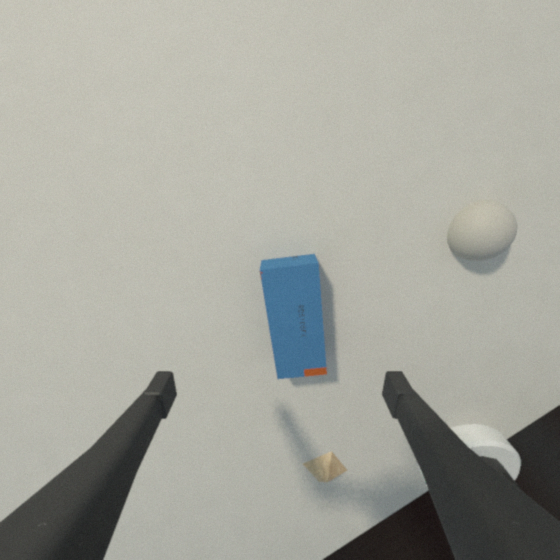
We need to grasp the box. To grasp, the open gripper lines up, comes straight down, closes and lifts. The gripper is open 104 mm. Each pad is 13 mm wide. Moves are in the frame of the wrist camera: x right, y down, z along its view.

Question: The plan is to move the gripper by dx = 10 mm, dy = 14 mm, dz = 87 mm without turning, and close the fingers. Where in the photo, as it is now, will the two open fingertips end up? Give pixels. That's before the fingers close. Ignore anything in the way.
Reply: (228, 360) and (355, 360)

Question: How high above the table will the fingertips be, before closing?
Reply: 10 mm

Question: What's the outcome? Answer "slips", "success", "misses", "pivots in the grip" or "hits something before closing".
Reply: success

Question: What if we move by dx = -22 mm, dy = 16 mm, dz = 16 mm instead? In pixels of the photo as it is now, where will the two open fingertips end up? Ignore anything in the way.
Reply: (147, 401) and (334, 400)
